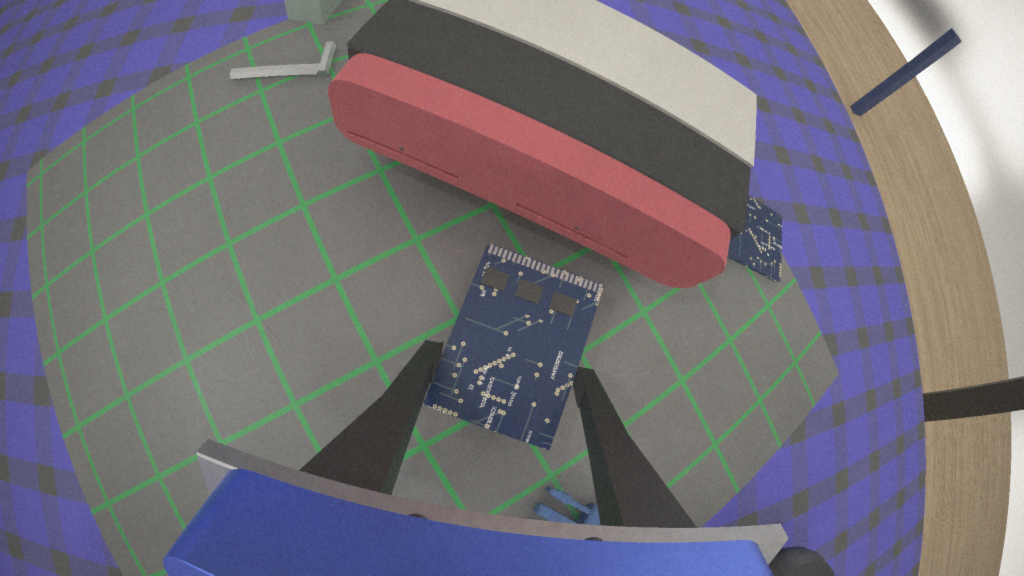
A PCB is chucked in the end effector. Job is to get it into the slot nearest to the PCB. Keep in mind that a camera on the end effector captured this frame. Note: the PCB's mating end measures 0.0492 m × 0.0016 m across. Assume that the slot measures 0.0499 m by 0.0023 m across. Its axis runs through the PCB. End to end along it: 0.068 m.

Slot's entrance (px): [573, 231]
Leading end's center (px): [545, 264]
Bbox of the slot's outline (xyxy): [515, 203, 629, 259]
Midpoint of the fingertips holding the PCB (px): [508, 362]
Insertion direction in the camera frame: [0.36, -0.88, 0.32]
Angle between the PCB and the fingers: 56°
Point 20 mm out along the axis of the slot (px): [557, 275]
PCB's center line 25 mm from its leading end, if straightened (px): [523, 320]
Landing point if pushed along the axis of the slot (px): [557, 235]
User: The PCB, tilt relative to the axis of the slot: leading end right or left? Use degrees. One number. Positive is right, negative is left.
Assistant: -1
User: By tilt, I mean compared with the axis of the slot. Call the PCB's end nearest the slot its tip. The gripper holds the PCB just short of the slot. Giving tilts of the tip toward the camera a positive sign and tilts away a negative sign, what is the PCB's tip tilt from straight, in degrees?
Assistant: +2°
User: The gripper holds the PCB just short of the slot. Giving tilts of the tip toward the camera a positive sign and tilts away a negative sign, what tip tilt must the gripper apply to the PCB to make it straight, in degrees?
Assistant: -2°
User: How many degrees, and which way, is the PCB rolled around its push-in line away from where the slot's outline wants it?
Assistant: 9° counterclockwise.
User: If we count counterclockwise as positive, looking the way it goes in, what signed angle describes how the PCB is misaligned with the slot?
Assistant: 9°
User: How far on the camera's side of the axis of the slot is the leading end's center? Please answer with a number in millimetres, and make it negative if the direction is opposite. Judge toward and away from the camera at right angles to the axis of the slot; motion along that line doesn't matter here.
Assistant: -8.1
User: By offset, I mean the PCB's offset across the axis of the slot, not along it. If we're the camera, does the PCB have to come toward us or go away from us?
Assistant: toward us
